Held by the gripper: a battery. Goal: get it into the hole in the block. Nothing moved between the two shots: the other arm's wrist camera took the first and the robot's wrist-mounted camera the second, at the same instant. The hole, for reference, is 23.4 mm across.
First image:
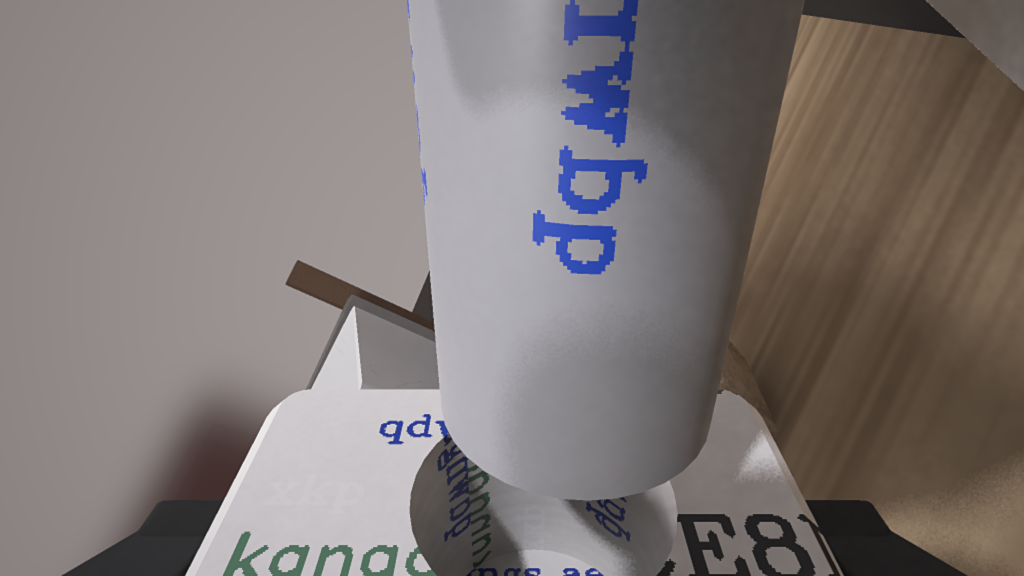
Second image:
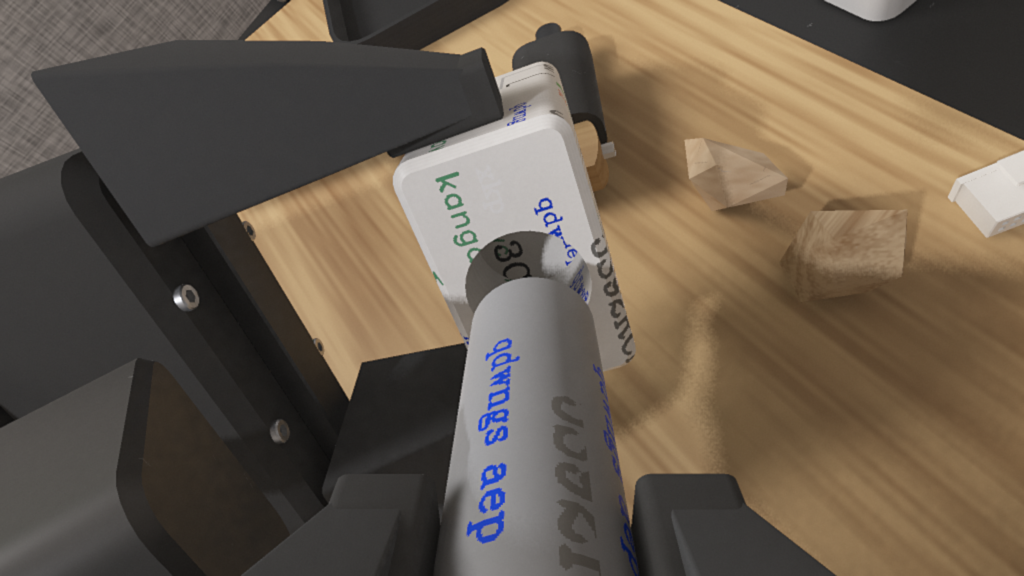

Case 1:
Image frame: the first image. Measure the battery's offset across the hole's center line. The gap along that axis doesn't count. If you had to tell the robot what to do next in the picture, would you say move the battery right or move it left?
I'd say move it left.

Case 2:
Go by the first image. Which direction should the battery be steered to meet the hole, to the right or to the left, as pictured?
It should be steered to the left.

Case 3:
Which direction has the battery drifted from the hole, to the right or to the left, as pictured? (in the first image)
It has drifted to the right.
